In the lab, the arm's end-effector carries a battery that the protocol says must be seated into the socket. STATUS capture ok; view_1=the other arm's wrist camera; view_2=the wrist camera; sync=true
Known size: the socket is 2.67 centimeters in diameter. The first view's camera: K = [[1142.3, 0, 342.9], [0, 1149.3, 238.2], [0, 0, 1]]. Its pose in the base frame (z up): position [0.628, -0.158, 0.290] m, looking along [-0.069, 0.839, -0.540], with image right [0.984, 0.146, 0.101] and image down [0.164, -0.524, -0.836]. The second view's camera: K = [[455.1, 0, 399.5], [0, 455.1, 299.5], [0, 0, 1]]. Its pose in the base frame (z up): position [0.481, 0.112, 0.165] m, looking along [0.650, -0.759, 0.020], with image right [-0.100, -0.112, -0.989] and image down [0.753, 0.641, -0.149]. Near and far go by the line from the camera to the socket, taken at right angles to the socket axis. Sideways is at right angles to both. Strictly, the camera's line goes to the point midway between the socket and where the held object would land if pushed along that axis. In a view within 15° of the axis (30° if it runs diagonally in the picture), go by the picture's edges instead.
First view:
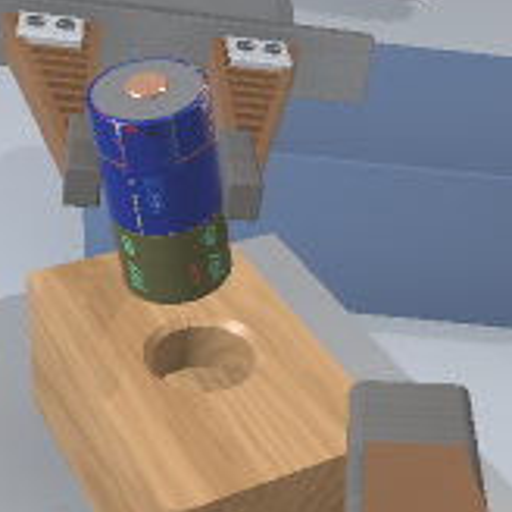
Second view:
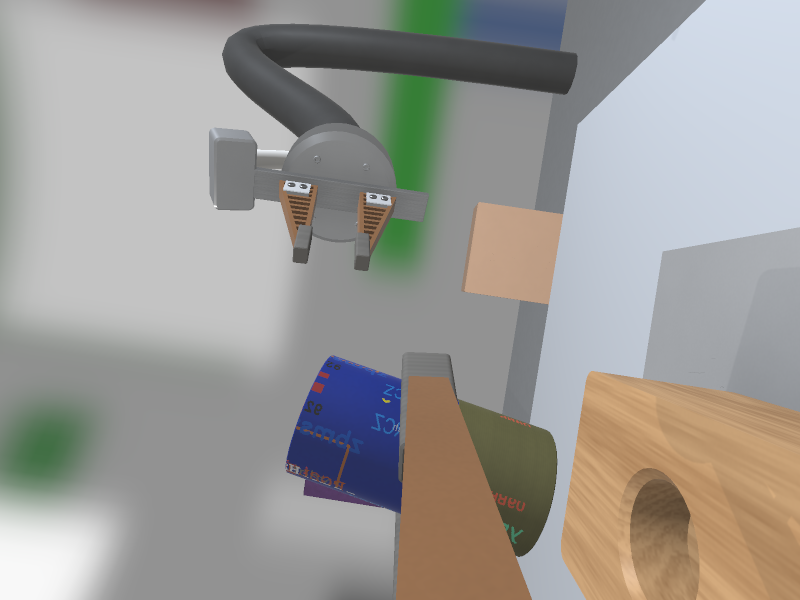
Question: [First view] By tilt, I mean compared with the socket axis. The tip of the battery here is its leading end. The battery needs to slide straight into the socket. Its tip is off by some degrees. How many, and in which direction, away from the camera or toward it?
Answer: 6 degrees, away from the camera.
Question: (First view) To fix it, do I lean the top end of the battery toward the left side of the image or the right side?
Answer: Right side
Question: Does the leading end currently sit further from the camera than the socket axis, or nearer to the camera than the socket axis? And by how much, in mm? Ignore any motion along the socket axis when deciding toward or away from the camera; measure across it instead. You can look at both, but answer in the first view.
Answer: Nearer, 2.6 mm
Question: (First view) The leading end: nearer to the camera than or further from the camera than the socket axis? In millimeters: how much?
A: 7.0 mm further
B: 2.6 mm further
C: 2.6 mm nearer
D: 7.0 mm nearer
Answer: C
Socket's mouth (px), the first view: (204, 352)
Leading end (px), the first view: (177, 268)
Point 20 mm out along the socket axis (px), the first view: (206, 287)
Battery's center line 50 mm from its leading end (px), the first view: (146, 88)
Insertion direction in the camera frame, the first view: [-0.10, 0.84, 0.54]
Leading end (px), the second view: (531, 490)
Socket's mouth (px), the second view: (652, 543)
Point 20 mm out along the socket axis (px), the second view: (558, 529)
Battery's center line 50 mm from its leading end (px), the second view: (310, 411)
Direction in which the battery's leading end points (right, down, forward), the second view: [0.95, 0.32, -0.04]
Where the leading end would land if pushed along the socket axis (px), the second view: (659, 510)
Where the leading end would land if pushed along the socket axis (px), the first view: (175, 358)
